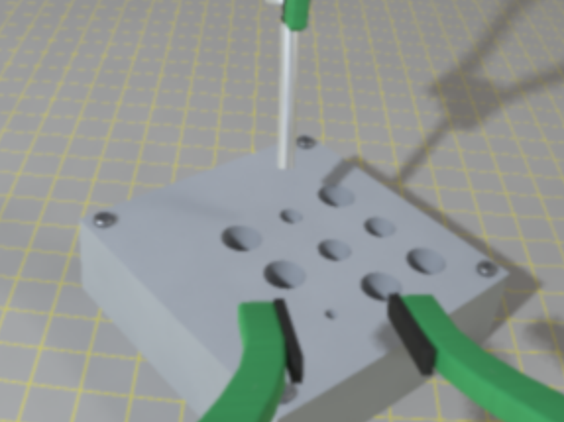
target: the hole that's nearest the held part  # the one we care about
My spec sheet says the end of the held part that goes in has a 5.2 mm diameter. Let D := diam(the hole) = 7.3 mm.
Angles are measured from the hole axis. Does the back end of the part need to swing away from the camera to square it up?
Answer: No
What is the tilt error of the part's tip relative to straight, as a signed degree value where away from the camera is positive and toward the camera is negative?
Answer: -19°
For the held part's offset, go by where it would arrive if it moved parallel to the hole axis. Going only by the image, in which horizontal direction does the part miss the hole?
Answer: Leftward
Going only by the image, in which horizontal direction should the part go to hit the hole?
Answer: Rightward
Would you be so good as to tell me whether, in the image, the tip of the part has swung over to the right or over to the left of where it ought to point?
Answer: It has swung 5° over to the right.
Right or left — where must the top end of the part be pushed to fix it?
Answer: It must be pushed to the right.
